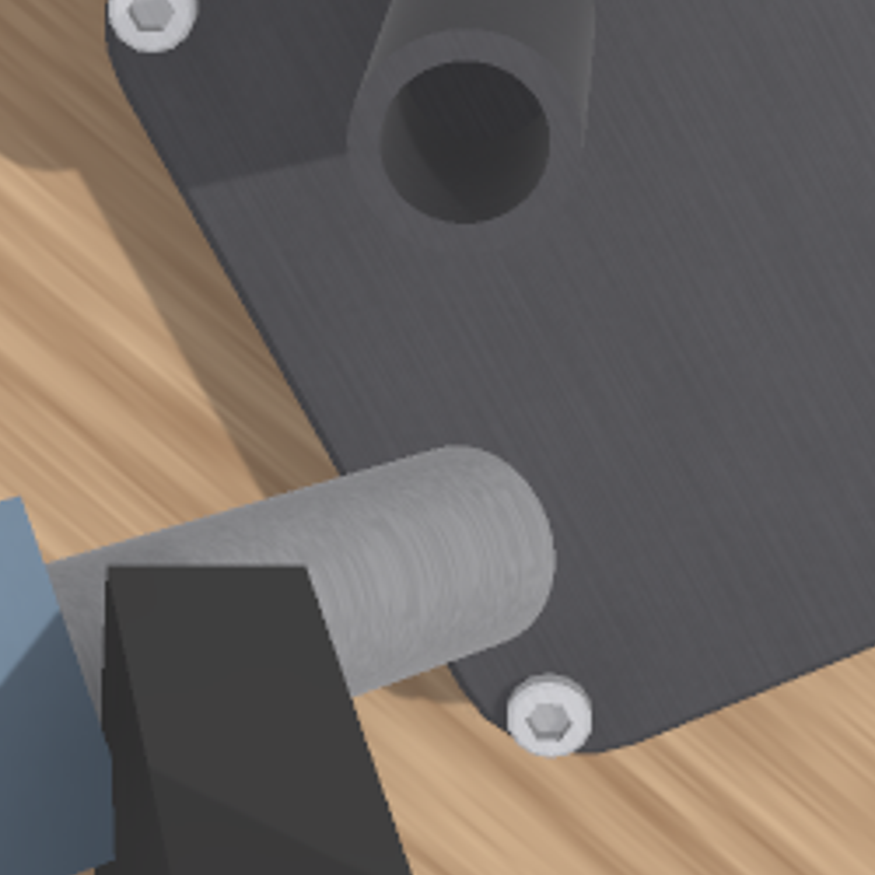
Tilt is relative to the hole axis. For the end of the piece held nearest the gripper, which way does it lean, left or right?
left
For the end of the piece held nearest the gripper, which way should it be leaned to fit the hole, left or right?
right
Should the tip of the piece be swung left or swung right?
It should be swung left.
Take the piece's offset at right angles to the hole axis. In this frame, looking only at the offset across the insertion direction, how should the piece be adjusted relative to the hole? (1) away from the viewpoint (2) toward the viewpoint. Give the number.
2
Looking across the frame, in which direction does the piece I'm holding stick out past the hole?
To the right.
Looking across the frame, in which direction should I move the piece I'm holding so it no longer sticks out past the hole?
To the left.
